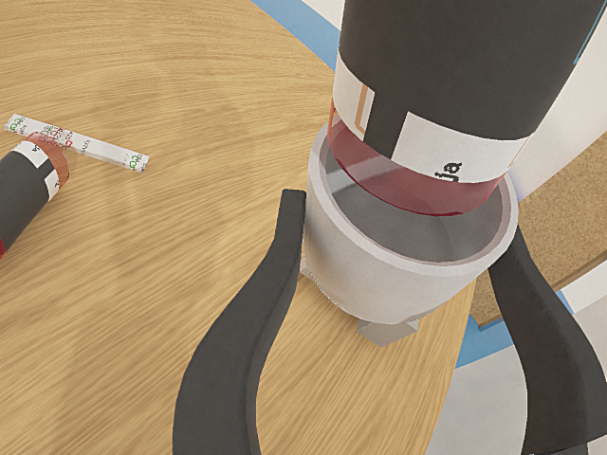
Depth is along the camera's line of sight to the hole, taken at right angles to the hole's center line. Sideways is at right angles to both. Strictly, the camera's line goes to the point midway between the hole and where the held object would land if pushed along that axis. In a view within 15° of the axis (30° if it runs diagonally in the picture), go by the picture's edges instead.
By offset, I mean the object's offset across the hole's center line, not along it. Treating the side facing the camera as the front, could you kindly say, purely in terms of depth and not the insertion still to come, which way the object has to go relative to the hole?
Toward the front
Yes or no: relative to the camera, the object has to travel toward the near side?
Yes
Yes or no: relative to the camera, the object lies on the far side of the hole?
Yes
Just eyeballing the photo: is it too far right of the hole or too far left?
It's too far left.
